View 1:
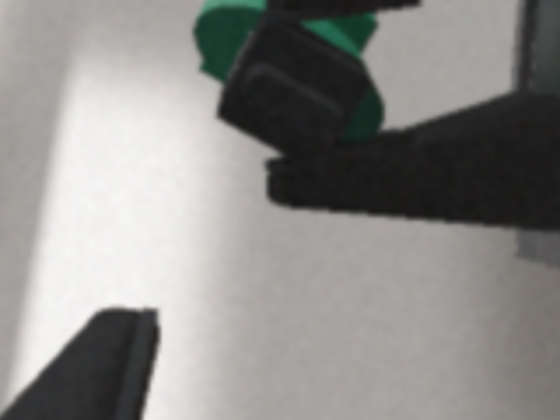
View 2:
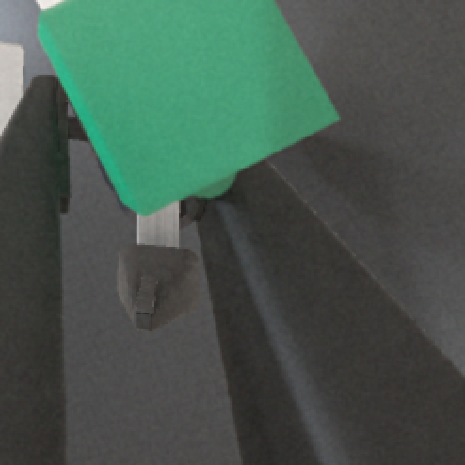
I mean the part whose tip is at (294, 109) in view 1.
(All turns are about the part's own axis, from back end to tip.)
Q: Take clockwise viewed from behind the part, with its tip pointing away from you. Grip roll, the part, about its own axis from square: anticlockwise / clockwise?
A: Anticlockwise
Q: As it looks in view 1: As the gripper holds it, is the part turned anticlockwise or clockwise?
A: Clockwise
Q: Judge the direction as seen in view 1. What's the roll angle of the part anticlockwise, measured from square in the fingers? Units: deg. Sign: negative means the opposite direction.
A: -29
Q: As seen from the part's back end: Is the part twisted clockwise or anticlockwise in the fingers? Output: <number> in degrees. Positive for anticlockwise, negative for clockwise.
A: 29
